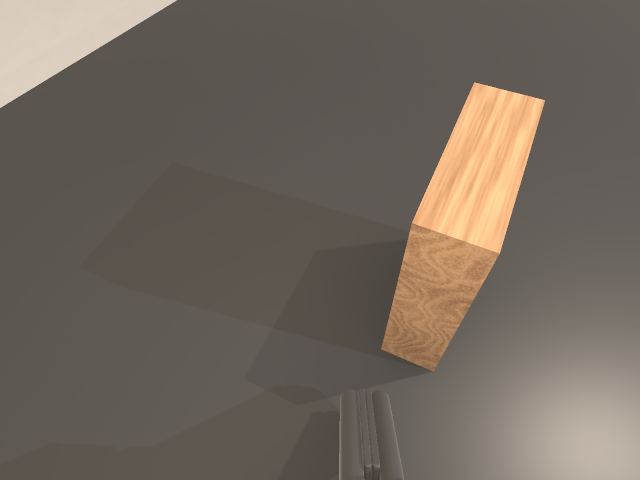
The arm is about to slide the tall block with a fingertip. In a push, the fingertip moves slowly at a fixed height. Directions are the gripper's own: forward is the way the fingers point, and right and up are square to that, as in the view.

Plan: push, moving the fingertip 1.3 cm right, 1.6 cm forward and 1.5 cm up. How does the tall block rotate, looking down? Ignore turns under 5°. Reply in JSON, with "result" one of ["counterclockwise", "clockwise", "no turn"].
{"result": "no turn"}

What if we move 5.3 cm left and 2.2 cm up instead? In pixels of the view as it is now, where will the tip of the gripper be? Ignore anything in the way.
[156, 336]
